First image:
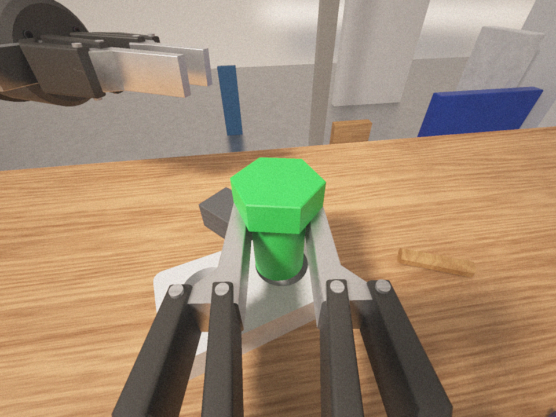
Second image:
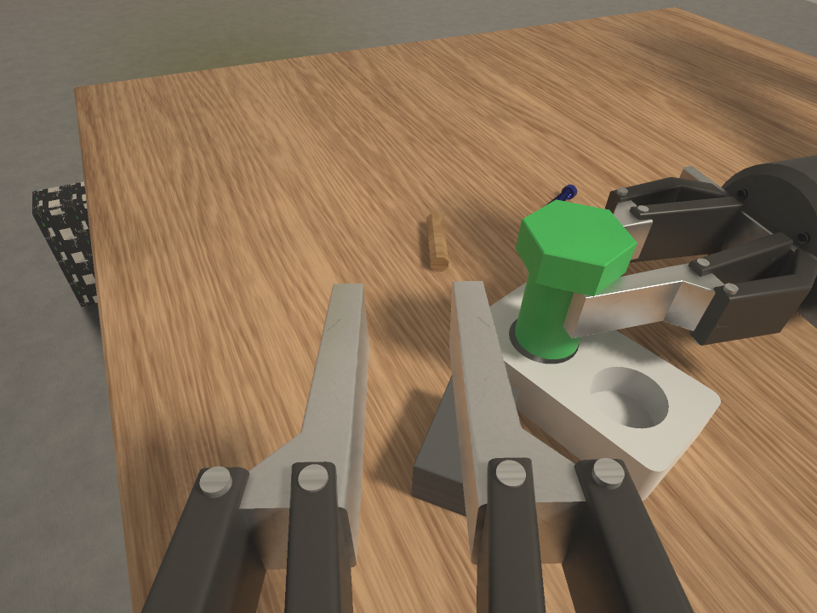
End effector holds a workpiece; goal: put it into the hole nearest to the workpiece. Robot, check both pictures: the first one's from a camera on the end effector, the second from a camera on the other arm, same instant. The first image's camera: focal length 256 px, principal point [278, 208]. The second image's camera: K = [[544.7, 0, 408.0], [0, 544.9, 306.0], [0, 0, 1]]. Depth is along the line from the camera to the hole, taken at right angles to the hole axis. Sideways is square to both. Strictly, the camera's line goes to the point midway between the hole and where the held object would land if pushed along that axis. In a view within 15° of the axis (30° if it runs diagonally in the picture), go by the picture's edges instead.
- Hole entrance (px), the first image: [281, 262]
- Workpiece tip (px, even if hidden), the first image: [279, 261]
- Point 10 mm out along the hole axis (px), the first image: [281, 251]
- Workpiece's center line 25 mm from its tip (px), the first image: [278, 231]
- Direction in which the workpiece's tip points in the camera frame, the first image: [0.02, 0.75, 0.66]
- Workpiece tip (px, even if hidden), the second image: [546, 337]
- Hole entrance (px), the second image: [543, 337]
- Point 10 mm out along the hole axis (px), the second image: [548, 321]
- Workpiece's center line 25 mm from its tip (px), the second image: [558, 296]
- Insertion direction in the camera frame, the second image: [-0.03, 0.73, 0.69]
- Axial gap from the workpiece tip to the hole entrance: 1.3 mm
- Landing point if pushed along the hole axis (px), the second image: [545, 339]
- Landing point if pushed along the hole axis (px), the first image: [279, 263]

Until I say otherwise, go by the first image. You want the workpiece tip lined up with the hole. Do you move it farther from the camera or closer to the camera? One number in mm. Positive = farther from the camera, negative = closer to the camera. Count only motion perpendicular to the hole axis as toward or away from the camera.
0.1

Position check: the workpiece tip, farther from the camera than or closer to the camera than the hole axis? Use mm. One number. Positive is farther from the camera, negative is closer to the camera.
-0.1

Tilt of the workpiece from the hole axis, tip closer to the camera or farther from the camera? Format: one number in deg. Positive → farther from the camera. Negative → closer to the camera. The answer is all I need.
0

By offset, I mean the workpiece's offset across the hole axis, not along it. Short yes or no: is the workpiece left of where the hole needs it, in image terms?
Yes

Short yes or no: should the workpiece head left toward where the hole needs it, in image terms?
No
